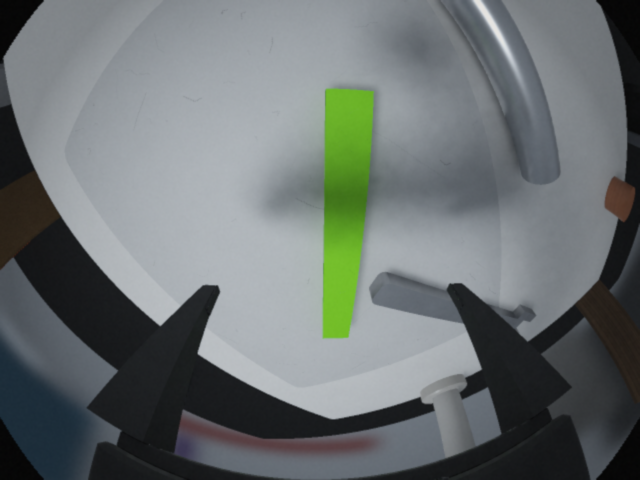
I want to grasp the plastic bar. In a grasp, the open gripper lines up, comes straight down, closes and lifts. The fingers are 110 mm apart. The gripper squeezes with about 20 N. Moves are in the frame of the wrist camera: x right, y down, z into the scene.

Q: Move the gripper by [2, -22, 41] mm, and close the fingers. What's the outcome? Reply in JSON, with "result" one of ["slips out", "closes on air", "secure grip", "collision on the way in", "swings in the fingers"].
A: {"result": "secure grip"}

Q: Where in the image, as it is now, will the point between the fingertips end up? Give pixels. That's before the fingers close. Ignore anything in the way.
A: [335, 241]

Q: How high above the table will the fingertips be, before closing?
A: 10 mm
